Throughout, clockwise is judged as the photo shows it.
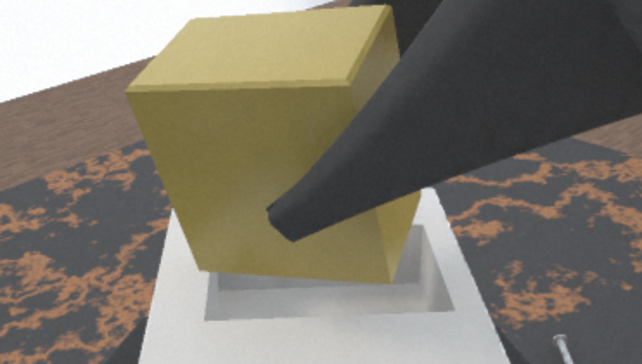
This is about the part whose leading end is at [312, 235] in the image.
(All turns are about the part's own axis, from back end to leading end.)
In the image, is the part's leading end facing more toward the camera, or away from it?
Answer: Away

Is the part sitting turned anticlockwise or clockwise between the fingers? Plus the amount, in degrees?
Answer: 24 deg clockwise
